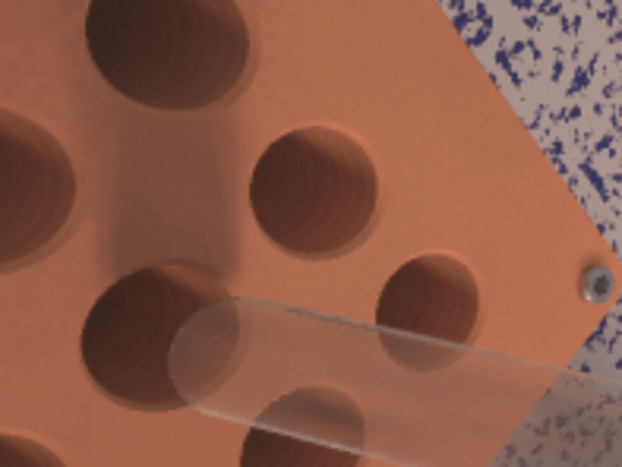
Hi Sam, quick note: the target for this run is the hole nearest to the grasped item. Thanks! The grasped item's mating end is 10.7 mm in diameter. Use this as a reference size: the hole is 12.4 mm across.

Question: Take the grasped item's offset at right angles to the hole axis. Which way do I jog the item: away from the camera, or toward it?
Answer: toward
